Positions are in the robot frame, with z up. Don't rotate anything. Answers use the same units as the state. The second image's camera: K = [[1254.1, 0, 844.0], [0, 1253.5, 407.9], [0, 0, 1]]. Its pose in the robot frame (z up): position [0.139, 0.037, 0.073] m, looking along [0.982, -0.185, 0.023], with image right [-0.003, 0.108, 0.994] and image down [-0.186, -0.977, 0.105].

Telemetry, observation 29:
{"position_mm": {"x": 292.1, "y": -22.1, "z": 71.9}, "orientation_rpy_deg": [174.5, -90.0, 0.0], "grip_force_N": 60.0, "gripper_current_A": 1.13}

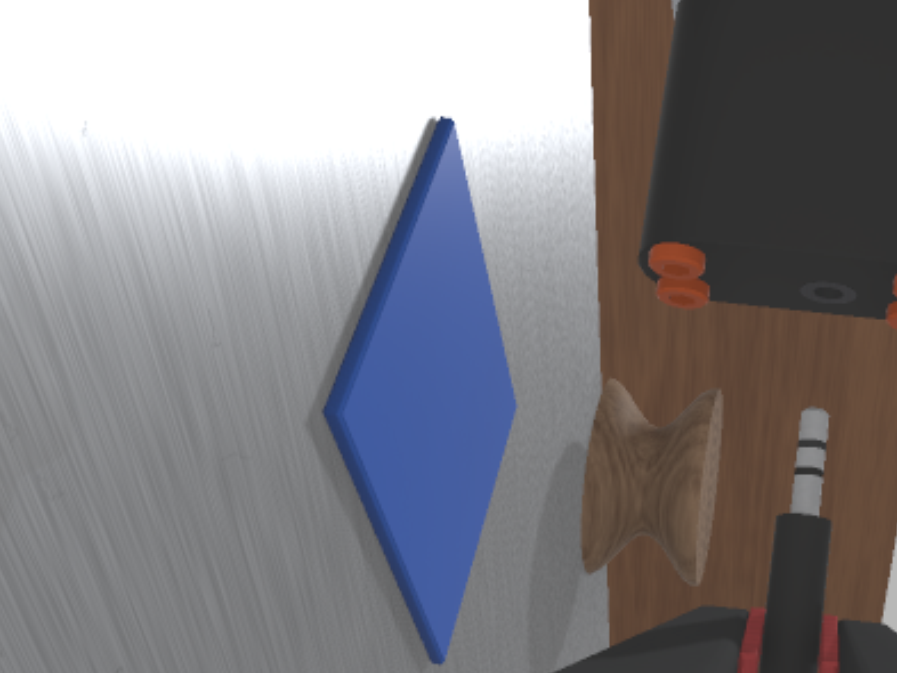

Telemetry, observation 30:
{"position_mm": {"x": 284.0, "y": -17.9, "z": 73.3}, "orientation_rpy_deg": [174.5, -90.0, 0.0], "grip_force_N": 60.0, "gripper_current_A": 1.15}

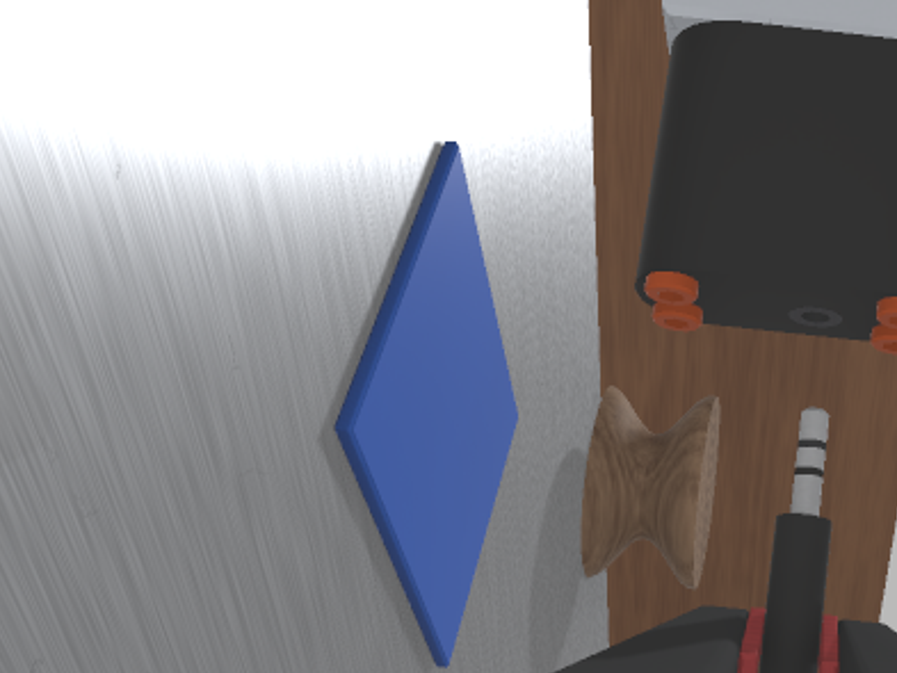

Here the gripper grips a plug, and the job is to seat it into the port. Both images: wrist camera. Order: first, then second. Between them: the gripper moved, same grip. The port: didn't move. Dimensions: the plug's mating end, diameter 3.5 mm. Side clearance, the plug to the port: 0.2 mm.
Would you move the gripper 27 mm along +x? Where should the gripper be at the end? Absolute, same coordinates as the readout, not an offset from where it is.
{"x": 311.0, "y": -17.9, "z": 73.3}
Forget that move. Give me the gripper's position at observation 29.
{"x": 292.1, "y": -22.1, "z": 71.9}
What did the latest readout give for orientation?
[174.5, -90.0, 0.0]
